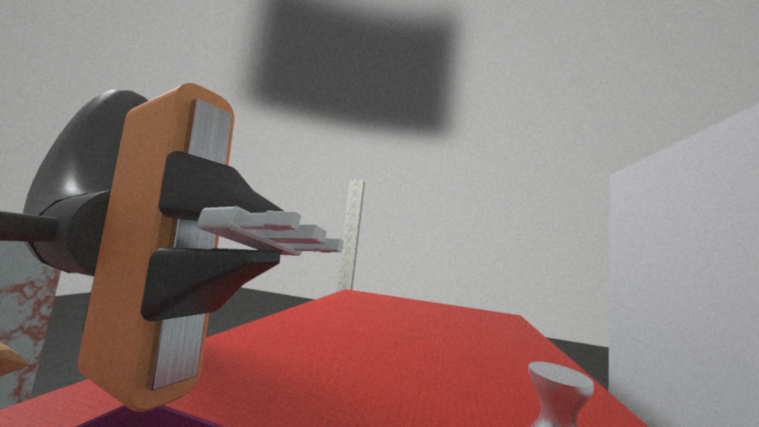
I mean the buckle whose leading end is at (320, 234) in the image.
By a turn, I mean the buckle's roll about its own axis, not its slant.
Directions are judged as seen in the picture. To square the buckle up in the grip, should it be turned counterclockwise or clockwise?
Counterclockwise
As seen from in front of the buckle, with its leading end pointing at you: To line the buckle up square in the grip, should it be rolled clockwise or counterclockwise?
Counterclockwise
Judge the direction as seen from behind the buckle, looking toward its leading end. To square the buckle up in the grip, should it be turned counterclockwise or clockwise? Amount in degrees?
14° clockwise
